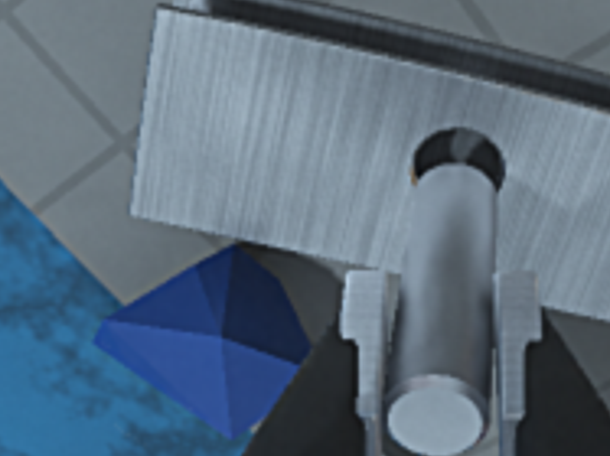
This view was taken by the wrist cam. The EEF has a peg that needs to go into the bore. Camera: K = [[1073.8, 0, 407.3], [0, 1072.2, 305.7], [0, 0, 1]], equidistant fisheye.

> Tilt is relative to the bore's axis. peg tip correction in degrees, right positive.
-3

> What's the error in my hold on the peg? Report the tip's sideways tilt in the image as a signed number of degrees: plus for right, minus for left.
3°

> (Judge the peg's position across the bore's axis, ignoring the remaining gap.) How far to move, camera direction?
3.5 mm toward the camera.

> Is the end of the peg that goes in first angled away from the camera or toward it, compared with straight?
toward
